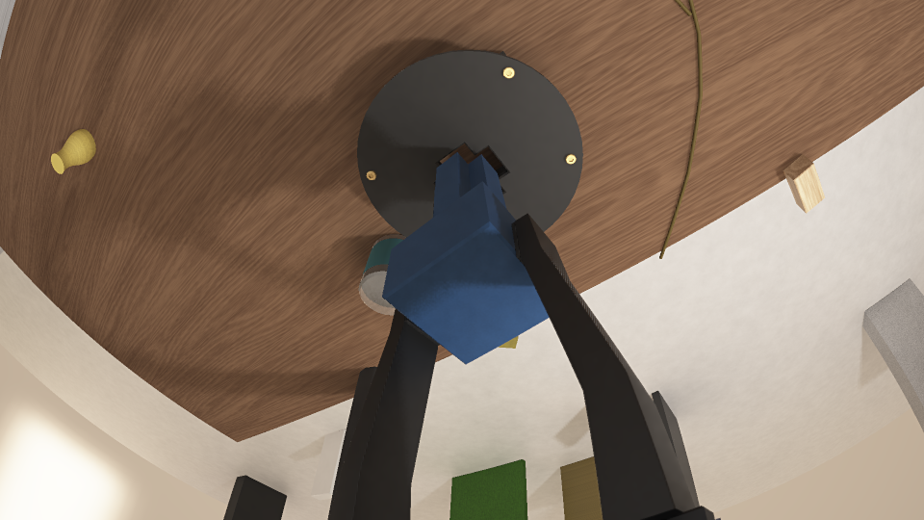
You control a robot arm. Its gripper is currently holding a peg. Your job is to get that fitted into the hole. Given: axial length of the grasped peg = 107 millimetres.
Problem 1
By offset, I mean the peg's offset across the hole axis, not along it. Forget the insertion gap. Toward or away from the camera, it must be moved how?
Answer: Away from the camera
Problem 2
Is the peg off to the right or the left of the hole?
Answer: It's off to the left.
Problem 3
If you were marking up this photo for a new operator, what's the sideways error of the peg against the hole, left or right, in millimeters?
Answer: Left, 3.1 mm
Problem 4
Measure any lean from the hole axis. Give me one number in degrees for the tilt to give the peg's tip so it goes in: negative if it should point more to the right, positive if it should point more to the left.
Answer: -4°
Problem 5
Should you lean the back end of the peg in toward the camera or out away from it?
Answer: away
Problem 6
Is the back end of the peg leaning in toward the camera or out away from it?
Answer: toward
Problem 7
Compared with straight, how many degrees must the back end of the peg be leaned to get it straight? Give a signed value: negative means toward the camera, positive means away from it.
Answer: +3°
